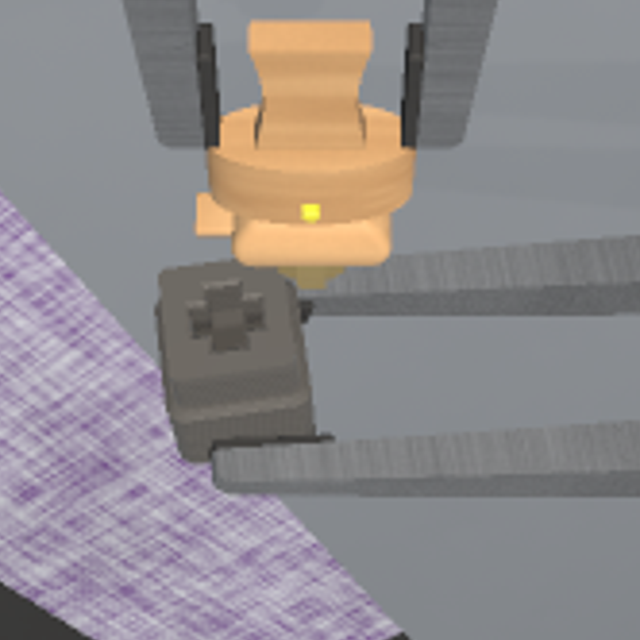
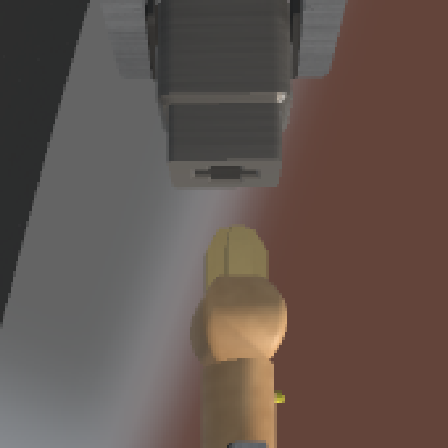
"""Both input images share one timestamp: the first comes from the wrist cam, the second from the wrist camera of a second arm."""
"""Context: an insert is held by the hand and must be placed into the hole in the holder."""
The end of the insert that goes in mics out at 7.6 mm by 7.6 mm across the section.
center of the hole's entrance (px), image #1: (225, 315)
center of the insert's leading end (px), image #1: (311, 272)
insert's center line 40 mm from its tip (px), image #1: (310, 67)
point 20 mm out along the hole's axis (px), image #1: (210, 233)
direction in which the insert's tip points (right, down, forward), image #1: [-0.03, 0.46, 0.89]
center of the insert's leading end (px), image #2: (235, 229)
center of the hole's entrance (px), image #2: (225, 174)
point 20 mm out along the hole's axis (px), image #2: (226, 317)
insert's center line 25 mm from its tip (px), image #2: (237, 425)
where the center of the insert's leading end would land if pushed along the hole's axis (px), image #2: (234, 153)
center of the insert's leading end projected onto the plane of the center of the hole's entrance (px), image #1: (314, 312)
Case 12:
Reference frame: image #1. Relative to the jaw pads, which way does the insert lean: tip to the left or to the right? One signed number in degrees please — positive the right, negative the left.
0.0
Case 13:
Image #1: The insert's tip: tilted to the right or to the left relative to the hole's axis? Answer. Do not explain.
left
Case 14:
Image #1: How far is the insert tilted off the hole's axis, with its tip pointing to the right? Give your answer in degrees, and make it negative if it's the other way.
-2.1
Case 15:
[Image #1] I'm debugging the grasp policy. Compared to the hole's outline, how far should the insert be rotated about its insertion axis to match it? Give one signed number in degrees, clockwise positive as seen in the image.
-7.8°
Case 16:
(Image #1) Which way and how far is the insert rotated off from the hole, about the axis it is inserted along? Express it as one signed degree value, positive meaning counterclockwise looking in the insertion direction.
-7.8°
